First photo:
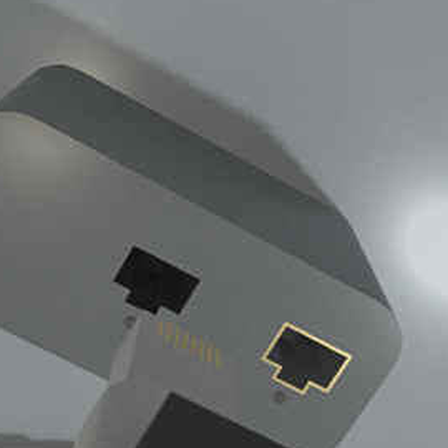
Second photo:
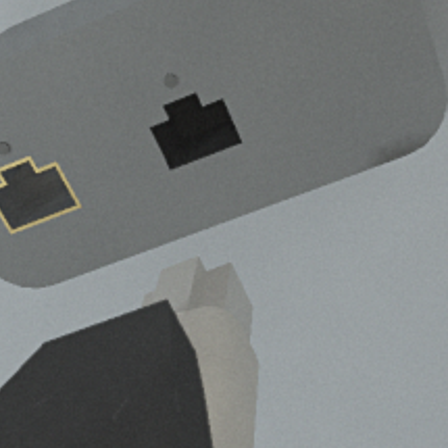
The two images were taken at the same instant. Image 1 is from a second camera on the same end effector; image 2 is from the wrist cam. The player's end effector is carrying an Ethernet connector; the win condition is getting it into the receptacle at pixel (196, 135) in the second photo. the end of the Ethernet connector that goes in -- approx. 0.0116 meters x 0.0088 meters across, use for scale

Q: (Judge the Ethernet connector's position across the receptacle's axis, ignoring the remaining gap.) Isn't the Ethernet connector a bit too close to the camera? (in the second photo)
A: No
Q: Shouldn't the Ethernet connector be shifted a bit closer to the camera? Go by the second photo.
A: Yes
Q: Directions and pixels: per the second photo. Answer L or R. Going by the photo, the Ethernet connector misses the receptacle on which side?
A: R
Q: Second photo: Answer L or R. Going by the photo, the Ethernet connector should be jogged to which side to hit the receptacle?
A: L
